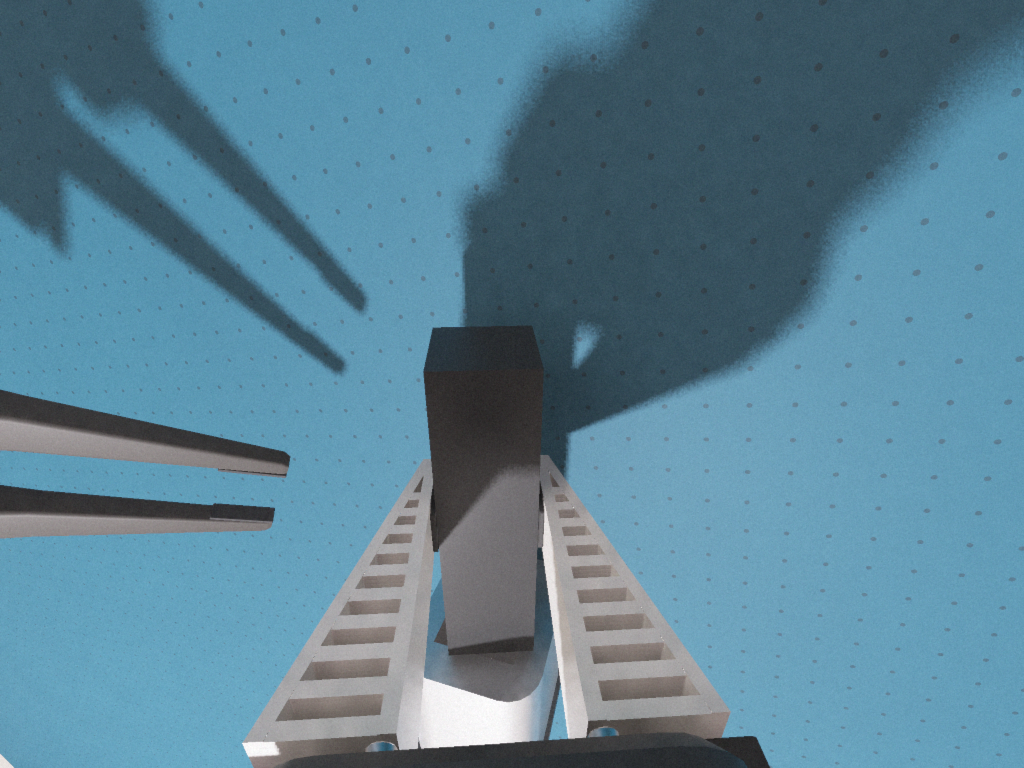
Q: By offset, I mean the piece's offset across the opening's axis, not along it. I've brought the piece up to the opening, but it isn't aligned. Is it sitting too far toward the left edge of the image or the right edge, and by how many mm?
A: The right edge, 1.2 mm
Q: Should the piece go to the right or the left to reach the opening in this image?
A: The left
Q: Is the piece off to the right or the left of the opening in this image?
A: The right
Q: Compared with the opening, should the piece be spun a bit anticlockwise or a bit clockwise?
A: clockwise
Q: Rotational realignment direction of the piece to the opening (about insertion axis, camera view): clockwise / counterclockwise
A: clockwise
